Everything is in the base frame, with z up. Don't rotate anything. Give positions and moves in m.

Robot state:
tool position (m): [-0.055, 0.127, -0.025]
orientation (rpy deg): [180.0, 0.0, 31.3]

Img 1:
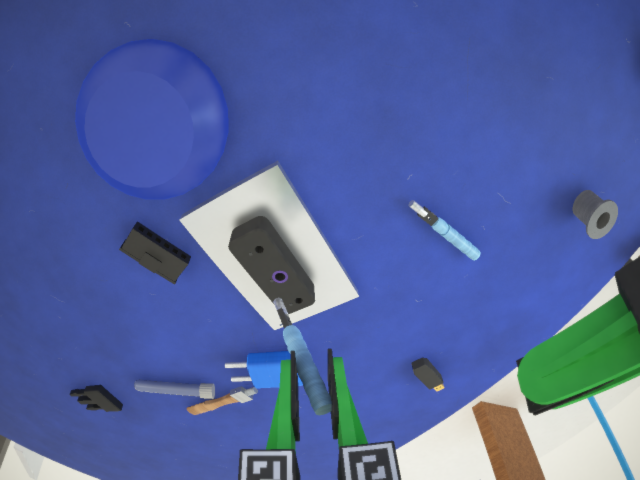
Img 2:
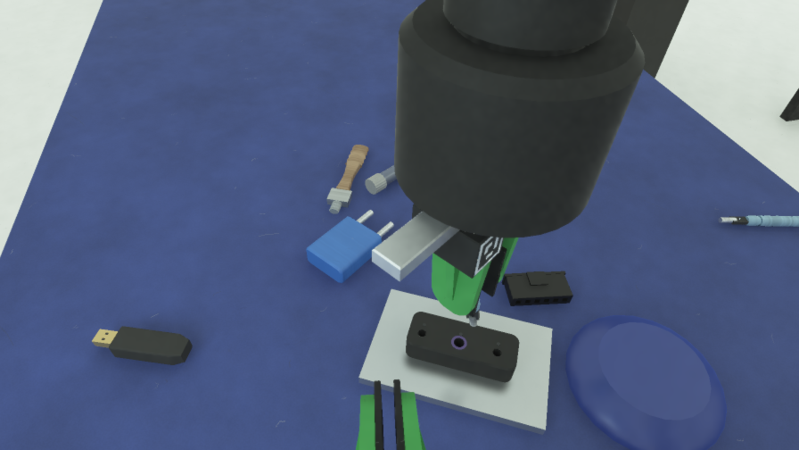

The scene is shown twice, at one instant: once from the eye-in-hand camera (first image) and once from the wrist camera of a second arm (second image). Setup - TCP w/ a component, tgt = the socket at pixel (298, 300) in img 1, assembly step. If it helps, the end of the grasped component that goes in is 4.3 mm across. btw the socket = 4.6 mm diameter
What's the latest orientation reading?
[180.0, 0.0, 31.3]
